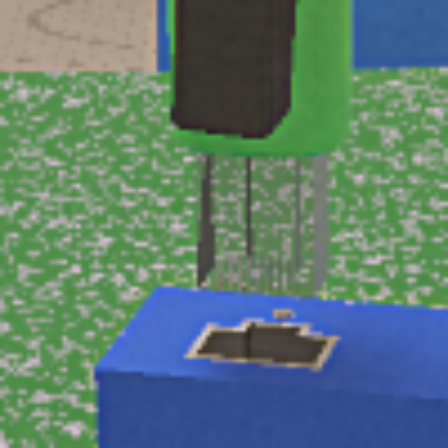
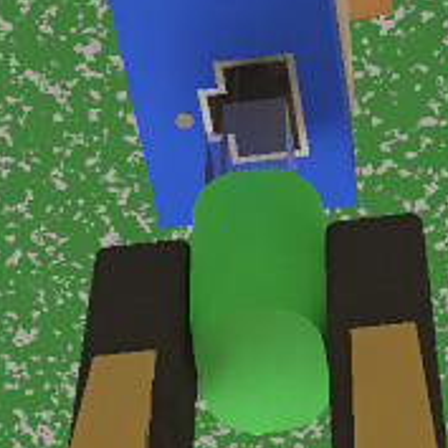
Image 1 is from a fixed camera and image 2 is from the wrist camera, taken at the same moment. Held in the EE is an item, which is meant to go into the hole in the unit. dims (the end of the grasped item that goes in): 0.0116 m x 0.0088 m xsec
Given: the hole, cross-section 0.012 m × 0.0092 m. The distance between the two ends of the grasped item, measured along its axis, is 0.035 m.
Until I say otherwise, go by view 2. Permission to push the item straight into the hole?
Yes. It's lined up and straight, so push it straight in.
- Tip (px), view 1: (263, 284)
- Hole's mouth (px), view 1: (262, 347)
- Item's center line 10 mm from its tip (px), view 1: (262, 186)
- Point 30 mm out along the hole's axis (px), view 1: (260, 51)
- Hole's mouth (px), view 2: (262, 109)
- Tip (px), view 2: (261, 144)
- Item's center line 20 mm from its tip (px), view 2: (262, 264)
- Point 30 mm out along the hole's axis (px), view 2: (262, 287)
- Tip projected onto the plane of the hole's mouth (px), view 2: (261, 108)
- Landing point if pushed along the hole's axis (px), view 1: (264, 347)
